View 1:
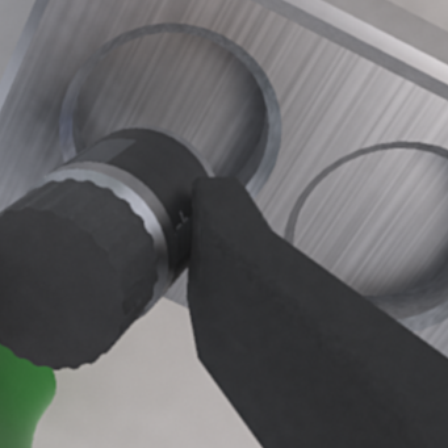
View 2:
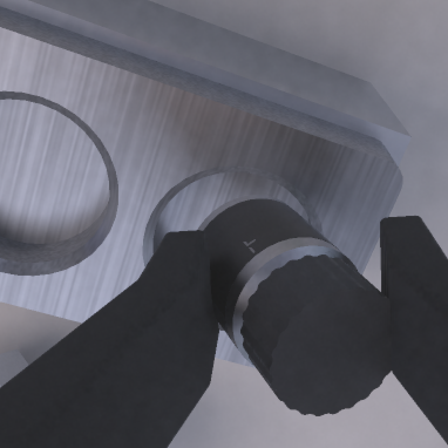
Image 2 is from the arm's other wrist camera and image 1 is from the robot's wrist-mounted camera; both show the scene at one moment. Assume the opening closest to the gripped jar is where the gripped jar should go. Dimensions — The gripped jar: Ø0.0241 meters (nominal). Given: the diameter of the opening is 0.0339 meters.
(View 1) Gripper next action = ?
Swing the gripped jar's tail end 19 deg right, pivoting on its leading end. Move the gripped jar 6 mm to the near side. Then push it straight in.
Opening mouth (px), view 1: (169, 134)
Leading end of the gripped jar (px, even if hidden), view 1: (152, 193)
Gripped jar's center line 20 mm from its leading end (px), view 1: (103, 237)
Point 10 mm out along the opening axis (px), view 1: (167, 155)
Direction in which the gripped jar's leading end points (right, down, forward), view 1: [0.41, -0.39, 0.83]
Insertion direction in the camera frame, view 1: [0.10, -0.46, 0.88]
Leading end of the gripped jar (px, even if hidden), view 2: (244, 250)
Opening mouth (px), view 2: (234, 252)
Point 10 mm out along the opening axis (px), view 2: (236, 274)
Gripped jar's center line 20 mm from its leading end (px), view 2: (286, 297)
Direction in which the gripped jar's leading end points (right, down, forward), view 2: [-0.42, -0.46, 0.79]
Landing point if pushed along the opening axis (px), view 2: (241, 225)
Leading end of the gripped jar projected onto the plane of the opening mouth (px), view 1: (155, 166)
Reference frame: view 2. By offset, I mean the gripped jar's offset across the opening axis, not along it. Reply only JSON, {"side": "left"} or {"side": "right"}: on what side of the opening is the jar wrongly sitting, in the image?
{"side": "right"}
